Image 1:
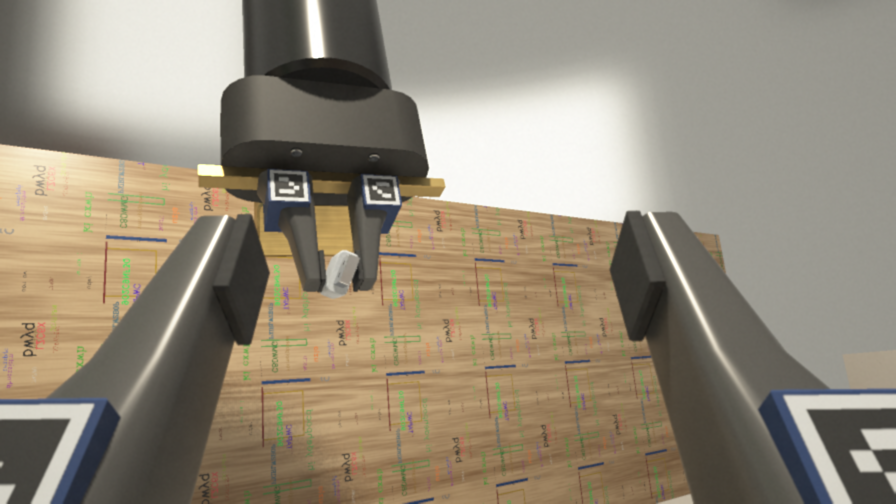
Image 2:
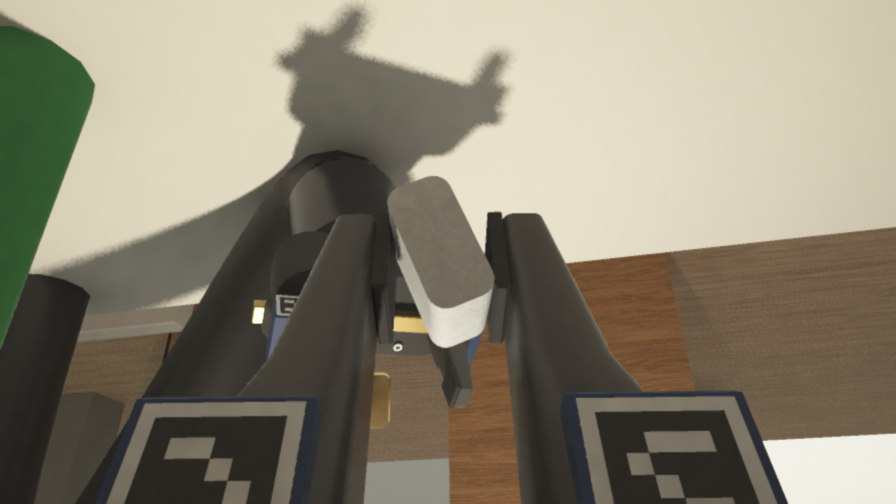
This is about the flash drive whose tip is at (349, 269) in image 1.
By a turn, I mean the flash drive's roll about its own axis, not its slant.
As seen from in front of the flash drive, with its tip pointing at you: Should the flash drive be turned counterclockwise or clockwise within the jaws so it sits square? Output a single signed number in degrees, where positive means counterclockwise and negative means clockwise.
22.5
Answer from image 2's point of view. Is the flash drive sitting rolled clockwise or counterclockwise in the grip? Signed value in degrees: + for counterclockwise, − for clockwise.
22.5
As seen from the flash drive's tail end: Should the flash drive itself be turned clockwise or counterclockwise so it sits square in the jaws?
clockwise
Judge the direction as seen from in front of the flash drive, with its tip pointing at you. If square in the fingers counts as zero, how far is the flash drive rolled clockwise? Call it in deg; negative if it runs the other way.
22.5
